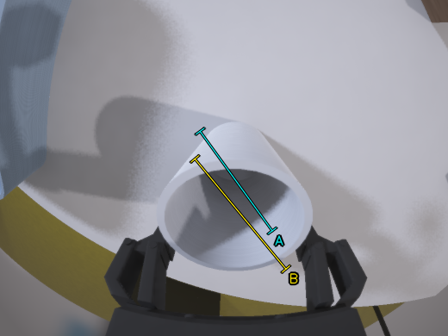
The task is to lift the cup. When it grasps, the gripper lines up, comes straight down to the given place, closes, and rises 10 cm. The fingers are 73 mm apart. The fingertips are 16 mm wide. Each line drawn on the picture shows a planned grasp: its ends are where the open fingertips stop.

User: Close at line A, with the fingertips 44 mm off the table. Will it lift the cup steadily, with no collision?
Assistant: Yes
